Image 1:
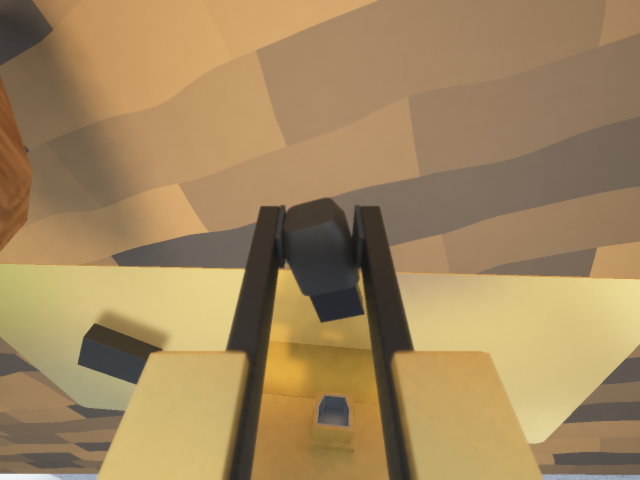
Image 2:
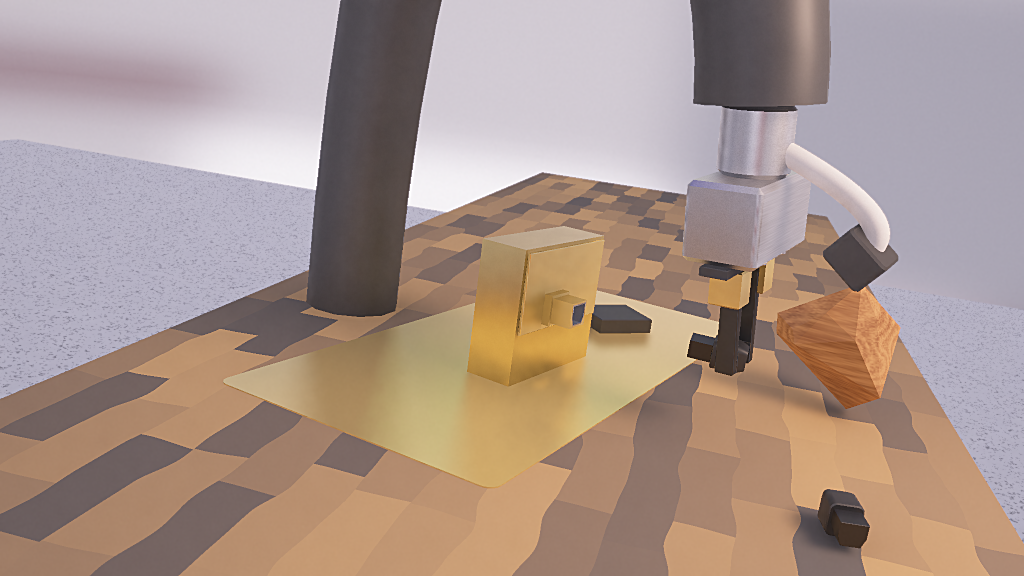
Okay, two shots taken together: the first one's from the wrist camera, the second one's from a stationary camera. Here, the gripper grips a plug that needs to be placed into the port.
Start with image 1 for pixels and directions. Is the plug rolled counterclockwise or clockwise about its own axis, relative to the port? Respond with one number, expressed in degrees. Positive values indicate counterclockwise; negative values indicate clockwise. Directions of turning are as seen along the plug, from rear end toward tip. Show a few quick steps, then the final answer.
Across its tip, its midline runs from (321,308) to (362,300)
Matched to the port, that would run from (321,306) to (362,301)
So it's rolled about 6° counterclockwise
=> 6
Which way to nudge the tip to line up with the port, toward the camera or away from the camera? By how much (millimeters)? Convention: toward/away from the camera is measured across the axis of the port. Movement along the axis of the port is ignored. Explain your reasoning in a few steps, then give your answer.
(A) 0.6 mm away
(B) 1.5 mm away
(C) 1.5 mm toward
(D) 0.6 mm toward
Image 1: tip at (341,304), port at (333,410)
Image 2: tip at (689,345), port at (578,314)
Let g be the gap along the axis, d the offset away from image 1's camera, and s the offset to the right in image 1
s ≈ 0.0 mm
In image 1 it looks 31.8 mm out along the axis: 0.39 g + 0.92 d = 31.8
In image 2 it looks 75.5 mm out along the axis: 0.89 g + 0.13 d - 0.44 s = 75.5
Solving: g = 85.0 mm, d = -1.5 mm
=> B
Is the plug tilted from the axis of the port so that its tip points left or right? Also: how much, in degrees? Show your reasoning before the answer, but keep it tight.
Tip at (341,304)
30 mm back along its center line: (316,234)
If it were straight, that would be at (347,234)
The difference has a component of 31.2 px left
At about 3.51 px/mm, that's 31.2 / 3.51 = 8.9 mm
Its rear end leans asin(8.9 / 30) = 17° that way, so its tip points right
=> 17 degrees right
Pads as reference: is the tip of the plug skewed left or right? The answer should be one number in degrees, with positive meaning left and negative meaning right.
-17
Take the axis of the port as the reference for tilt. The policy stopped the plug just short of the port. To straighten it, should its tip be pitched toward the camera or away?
Its tip should be pitched away from the camera.
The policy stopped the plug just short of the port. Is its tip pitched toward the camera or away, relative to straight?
Its tip is pitched toward the camera.
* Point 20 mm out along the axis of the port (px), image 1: (335,391)
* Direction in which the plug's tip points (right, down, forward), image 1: [0.29, 0.79, 0.55]
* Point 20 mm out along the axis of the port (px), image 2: (602,321)
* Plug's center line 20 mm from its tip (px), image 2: (720,352)
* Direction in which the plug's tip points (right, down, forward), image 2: [-0.94, -0.22, 0.25]
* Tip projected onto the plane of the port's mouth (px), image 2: (578,312)
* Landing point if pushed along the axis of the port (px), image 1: (333,413)
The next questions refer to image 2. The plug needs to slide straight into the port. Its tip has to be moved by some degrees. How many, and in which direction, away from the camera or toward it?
17 degrees, away from the camera.
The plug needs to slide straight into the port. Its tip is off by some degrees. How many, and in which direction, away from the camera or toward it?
17 degrees, toward the camera.
